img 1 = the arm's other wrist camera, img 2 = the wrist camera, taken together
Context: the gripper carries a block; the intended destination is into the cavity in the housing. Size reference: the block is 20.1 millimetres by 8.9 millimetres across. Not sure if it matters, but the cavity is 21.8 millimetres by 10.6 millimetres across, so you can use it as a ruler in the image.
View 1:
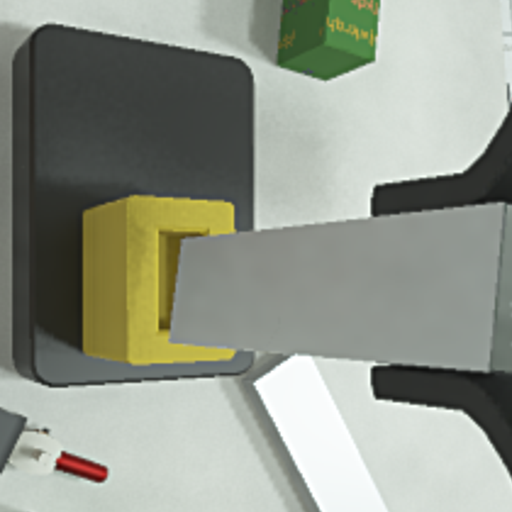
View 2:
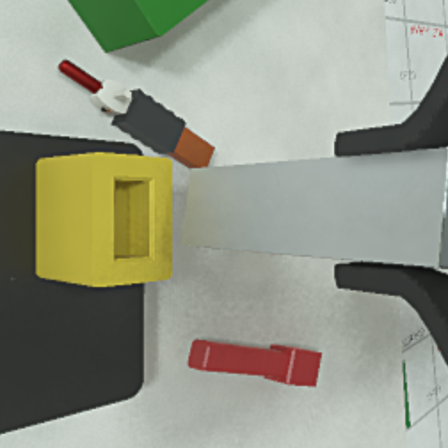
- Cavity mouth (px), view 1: [183, 280]
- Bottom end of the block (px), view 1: [195, 293]
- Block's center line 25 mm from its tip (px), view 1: [266, 293]
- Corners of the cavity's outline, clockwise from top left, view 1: [159, 229], [205, 232], [205, 329], [160, 330]
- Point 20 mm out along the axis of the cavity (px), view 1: [222, 278]
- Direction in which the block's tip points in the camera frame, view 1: [-0.66, 0.00, 0.75]
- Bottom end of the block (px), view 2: [200, 208]
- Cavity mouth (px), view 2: [134, 219]
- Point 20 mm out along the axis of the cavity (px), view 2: [177, 220]
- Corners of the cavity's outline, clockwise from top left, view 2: [117, 179], [151, 181], [151, 256], [116, 259]
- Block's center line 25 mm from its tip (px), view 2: [258, 209]
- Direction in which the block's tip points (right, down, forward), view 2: [-0.72, 0.00, 0.70]
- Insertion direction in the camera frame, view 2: [-0.78, -0.01, 0.63]
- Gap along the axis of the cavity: 21.2 mm
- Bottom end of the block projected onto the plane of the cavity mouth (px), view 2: [154, 208]
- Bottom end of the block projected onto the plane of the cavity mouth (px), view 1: [155, 294]

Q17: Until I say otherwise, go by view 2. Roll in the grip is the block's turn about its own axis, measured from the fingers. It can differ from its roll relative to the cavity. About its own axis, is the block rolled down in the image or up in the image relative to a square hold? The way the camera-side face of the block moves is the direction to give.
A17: Up

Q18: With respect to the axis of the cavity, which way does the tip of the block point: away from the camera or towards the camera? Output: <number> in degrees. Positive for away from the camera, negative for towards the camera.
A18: 5

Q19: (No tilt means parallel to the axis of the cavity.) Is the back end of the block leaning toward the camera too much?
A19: Yes

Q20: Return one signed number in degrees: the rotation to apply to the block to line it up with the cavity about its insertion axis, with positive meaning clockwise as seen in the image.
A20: -8

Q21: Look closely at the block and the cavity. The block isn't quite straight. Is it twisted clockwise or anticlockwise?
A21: clockwise

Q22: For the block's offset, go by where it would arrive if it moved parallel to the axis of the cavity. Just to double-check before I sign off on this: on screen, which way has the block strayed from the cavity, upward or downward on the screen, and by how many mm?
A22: Upward, 3.2 mm

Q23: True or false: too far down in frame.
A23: False

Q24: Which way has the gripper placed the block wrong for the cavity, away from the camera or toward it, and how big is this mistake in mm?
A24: Away from the camera, 6.1 mm.

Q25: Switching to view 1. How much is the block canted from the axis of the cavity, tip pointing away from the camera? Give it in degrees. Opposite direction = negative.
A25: -5
